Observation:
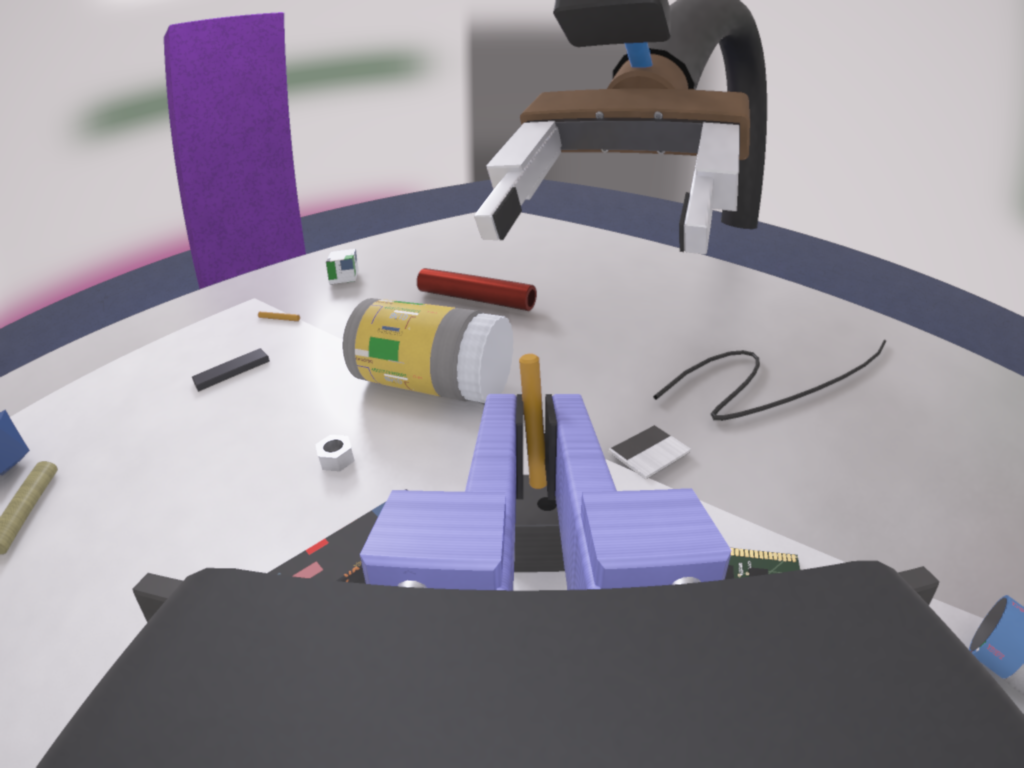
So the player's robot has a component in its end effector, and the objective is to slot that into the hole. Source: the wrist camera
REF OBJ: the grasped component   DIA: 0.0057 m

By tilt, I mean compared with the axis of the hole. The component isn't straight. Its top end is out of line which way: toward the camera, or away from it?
away

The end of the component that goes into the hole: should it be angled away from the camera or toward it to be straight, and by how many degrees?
Away from the camera, 3°

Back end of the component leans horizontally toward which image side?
Left

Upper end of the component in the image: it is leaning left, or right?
left

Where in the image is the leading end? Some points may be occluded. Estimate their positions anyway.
[538, 484]

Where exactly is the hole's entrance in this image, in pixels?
[547, 503]

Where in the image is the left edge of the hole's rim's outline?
[537, 503]

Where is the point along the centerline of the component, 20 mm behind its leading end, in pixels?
[534, 433]

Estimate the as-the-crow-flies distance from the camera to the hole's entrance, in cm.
16.7 cm

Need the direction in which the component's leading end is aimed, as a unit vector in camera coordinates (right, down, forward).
[0.07, 0.87, 0.49]

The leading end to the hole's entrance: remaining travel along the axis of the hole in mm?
9 mm

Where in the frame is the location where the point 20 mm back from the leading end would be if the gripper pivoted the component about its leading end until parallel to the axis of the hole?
[539, 435]

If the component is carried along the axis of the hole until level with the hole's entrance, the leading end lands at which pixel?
[538, 504]
